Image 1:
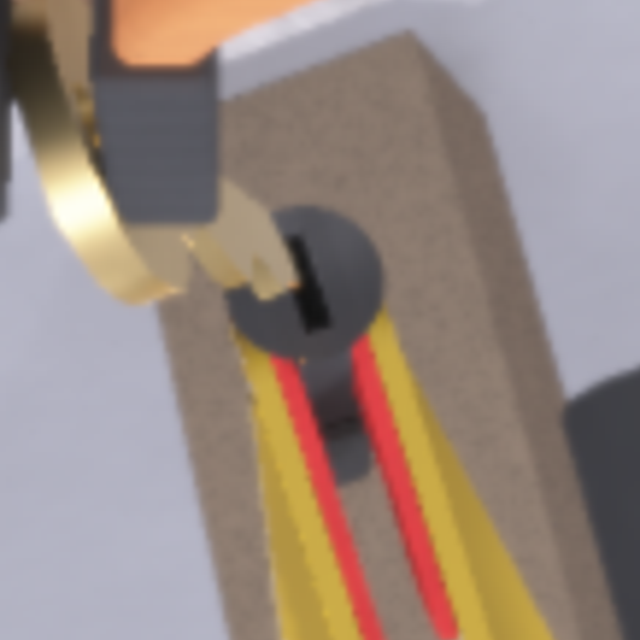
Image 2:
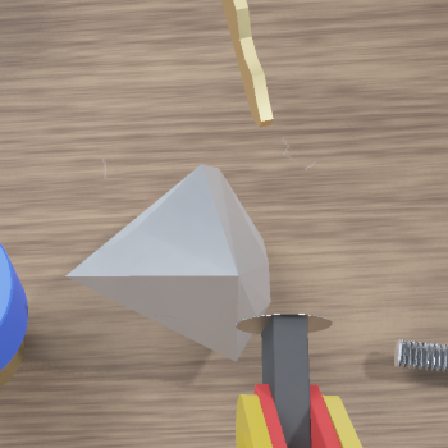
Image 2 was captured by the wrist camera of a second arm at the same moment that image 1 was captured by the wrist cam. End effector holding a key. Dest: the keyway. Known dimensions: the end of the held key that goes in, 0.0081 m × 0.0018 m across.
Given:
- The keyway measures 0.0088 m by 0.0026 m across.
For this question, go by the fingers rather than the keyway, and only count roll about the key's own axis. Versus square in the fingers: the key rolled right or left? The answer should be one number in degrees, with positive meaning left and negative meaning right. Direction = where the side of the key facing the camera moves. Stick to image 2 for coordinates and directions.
-18
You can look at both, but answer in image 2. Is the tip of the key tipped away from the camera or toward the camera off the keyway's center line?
Away
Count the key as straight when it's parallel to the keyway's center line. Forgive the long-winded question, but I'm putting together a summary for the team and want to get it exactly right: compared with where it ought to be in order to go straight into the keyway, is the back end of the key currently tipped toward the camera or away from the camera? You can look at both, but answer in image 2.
Toward
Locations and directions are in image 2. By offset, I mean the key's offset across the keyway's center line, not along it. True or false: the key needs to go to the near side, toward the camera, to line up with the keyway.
False
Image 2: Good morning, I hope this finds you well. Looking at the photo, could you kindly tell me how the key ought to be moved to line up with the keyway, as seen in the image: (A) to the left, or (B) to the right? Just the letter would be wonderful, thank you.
B
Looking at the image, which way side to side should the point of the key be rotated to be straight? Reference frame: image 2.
Left
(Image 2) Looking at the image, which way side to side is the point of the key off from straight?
Right
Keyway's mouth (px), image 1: (303, 283)
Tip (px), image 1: (281, 271)
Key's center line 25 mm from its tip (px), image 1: (184, 205)
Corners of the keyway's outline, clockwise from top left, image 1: (273, 241), (301, 232), (334, 325), (306, 334)
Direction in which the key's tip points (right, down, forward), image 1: [0.26, 0.19, 0.95]
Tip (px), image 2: (266, 123)
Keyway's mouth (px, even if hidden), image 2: (283, 325)
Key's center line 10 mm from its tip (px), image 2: (249, 61)
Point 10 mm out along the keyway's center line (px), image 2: (281, 259)
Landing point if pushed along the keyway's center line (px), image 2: (270, 315)
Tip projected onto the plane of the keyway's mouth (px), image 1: (295, 360)
